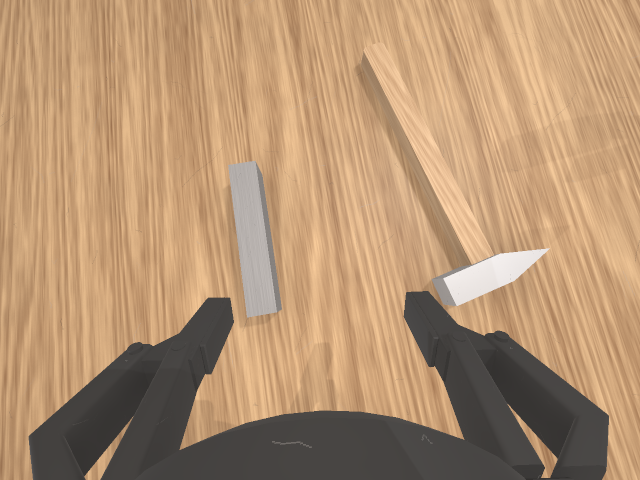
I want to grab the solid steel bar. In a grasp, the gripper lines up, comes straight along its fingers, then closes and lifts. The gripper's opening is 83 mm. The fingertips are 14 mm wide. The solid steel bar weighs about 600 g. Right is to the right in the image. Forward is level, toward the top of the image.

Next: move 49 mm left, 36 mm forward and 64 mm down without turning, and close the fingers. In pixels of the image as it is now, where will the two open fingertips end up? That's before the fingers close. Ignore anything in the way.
(195, 252) and (309, 249)

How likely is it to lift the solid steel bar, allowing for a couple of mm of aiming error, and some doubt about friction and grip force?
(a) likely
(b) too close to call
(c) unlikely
c

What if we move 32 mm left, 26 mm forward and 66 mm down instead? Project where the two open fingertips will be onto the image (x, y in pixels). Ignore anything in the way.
(218, 265) and (331, 262)

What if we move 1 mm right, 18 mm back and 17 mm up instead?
(218, 359) and (421, 352)

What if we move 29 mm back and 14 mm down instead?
(238, 365) and (398, 360)

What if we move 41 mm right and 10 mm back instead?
(317, 331) and (491, 325)

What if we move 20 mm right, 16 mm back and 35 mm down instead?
(282, 332) and (421, 328)

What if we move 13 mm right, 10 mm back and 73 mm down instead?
(280, 316) and (393, 312)

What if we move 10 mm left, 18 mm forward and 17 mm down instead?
(226, 273) and (376, 268)

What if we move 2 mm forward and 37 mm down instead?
(251, 301) and (385, 297)
